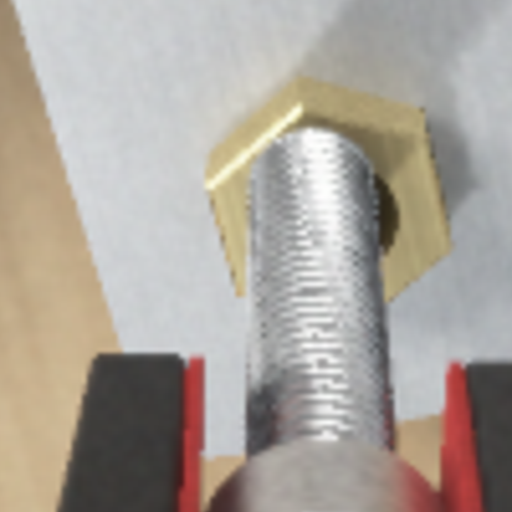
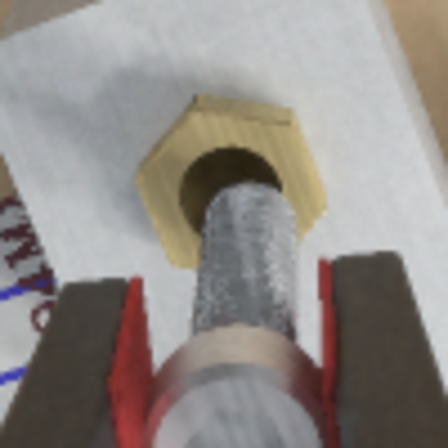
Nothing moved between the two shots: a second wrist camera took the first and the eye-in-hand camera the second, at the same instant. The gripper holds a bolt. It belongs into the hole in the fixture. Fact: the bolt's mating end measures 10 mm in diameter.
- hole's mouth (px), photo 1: x=330, y=220
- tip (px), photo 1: x=310, y=183
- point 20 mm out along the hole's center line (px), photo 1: x=336, y=352
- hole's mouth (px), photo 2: x=231, y=196
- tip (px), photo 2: x=250, y=225
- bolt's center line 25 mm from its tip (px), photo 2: x=245, y=311
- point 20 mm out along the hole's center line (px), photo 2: x=225, y=261
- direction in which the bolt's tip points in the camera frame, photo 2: [0.03, -0.28, 0.96]
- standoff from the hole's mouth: 0.2 mm
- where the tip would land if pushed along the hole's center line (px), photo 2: x=250, y=225
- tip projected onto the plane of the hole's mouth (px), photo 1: x=310, y=182

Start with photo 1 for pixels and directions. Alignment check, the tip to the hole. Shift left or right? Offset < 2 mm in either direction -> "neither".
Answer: neither

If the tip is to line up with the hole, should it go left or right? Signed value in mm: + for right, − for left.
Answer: 1.4

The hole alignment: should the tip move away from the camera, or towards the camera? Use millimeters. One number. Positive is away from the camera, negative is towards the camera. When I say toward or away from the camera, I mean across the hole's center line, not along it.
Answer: 3.4
